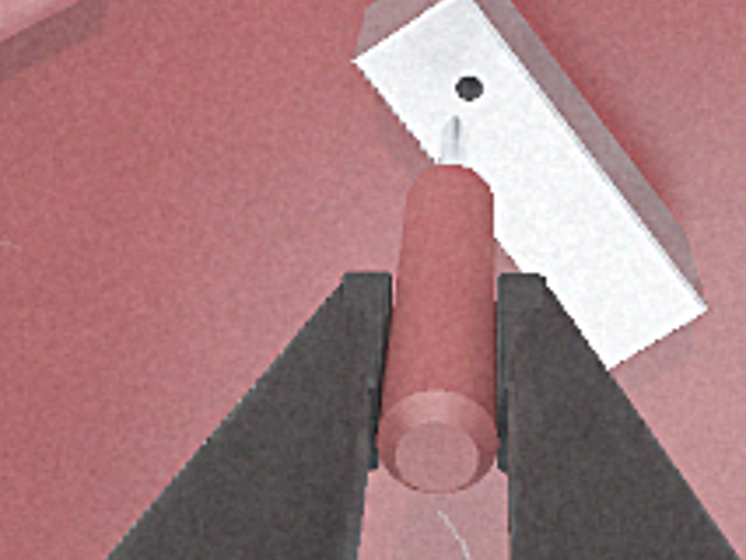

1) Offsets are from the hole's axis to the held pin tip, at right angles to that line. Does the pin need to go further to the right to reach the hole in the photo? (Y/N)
Y

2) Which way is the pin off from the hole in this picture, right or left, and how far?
Left, 2 mm

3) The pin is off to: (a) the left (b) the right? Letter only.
a

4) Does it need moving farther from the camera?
No.

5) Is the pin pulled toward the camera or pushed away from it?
pushed

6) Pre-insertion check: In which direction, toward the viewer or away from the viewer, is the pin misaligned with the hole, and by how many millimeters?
Away from the viewer, 3 mm
